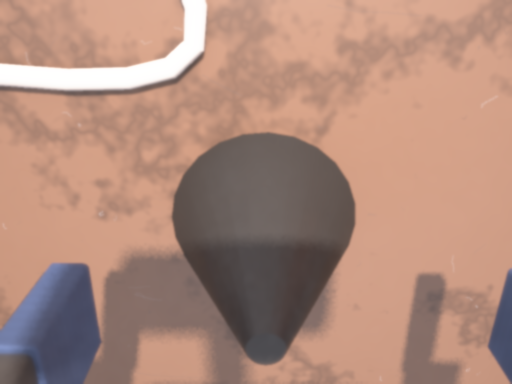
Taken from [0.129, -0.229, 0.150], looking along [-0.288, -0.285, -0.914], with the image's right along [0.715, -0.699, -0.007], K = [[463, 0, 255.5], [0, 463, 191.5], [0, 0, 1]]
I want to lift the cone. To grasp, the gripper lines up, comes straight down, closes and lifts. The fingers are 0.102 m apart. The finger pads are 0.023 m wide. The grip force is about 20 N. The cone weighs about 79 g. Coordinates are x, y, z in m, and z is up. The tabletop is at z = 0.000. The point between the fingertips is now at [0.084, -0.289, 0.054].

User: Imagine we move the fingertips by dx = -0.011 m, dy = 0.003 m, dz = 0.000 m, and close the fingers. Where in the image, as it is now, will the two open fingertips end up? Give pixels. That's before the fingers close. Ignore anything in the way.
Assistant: [62, 321] and [453, 325]

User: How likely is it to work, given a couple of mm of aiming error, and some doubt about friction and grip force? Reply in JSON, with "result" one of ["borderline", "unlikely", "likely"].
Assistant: {"result": "likely"}
